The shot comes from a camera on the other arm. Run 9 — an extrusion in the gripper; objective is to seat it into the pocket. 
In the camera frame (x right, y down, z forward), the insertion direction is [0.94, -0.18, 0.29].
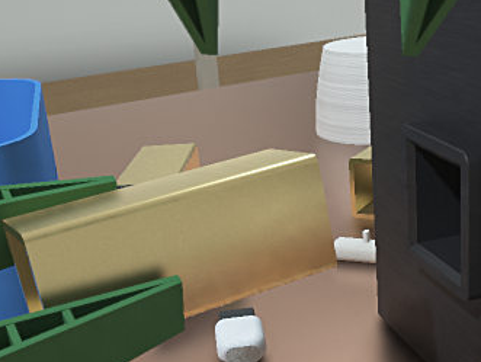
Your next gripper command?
Tilt the extrusion's back end 7° toward the top of the picture and 9° to the far side, pivoting on its tip. Roll it 8° clockwise, as seen from its back end. Move the extrusion 7.0 mm toward the bottom of the picture and 3.0 mm to the far side. Then guide it straight in.
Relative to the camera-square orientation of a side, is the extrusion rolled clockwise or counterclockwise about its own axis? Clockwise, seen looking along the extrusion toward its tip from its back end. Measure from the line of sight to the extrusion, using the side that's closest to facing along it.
clockwise
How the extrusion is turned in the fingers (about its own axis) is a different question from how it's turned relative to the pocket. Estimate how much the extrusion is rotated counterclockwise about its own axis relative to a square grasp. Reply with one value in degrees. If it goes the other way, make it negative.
30
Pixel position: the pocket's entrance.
(432, 210)
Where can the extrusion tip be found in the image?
(301, 206)
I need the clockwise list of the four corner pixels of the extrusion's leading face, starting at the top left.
(266, 148), (316, 154), (338, 268), (288, 251)
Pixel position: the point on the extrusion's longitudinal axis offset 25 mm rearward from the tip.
(215, 232)
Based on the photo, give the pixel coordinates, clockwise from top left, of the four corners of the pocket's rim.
(408, 145), (456, 170), (457, 278), (411, 243)
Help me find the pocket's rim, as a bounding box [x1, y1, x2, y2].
[408, 145, 457, 278]
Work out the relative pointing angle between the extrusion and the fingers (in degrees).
0°
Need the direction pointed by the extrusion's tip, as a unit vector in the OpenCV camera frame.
[0.86, -0.30, 0.42]
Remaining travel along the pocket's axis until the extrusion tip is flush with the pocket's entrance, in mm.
38.6 mm
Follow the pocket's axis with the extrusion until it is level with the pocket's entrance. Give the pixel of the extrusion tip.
(432, 184)
